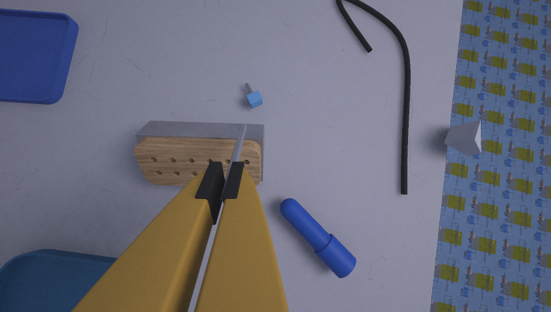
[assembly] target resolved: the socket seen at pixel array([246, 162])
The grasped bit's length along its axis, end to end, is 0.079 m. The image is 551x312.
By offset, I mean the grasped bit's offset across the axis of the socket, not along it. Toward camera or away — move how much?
38.3 mm away from the camera.
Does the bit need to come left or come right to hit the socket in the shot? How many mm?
Right, 8.9 mm
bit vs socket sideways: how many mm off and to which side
8.9 mm, left
